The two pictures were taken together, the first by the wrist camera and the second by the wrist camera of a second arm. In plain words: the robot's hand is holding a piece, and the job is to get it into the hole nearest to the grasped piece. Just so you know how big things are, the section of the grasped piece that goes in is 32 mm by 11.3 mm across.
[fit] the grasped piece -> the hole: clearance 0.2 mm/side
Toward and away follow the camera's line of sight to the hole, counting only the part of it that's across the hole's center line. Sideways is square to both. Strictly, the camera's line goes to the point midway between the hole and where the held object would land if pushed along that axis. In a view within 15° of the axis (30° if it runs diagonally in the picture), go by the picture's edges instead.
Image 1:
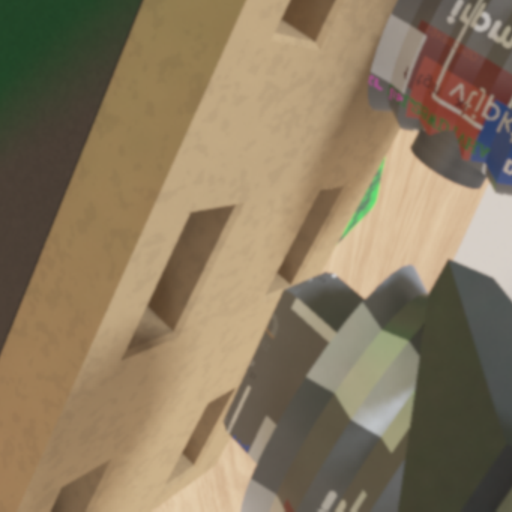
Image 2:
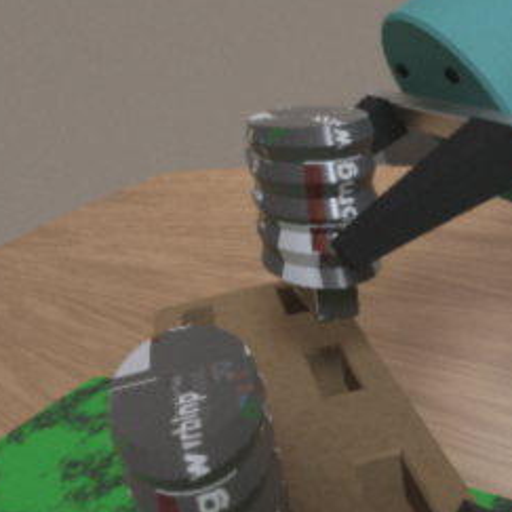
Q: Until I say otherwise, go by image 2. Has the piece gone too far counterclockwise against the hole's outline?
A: Yes

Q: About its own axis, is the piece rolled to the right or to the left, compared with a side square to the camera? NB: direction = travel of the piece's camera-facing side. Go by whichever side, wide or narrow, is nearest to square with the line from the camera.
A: Right

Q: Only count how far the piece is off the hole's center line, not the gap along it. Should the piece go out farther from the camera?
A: Yes

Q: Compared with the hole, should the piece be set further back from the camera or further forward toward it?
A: Further back

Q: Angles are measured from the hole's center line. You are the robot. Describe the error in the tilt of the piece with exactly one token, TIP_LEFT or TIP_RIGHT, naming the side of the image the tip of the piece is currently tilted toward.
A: TIP_LEFT
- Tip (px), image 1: [274, 346]
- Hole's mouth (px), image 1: [184, 280]
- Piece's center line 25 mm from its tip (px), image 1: [377, 445]
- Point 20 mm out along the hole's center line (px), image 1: [255, 346]
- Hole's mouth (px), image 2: [332, 369]
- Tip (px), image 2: [323, 301]
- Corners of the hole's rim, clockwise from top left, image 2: [304, 352], [338, 344], [363, 387], [324, 396]
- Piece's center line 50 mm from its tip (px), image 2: [306, 130]
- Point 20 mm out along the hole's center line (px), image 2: [322, 309]
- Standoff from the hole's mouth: 0.0232 m
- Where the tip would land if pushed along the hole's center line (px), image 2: [334, 372]
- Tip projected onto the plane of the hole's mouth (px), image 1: [188, 268]
